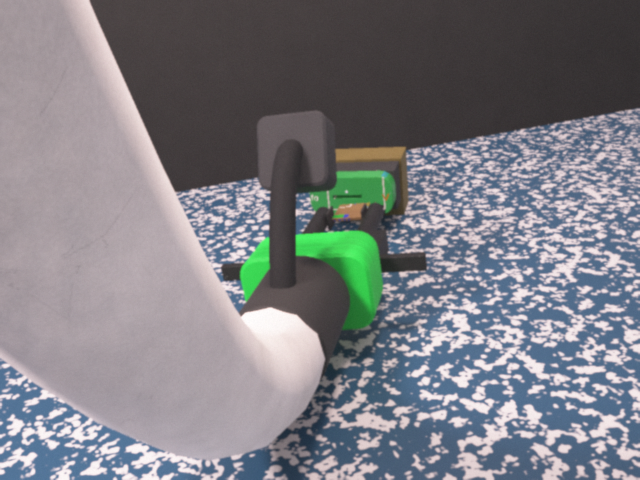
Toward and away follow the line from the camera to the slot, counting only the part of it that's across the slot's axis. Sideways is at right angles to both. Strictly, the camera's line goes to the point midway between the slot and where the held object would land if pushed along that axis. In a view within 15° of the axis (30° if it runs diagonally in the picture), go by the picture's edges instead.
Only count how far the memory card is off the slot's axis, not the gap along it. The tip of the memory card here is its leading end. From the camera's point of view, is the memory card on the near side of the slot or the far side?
The near side.

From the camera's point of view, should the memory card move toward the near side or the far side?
Toward the far side.

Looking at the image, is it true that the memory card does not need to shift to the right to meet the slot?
Yes

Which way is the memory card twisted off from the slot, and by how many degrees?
Counterclockwise, 4°
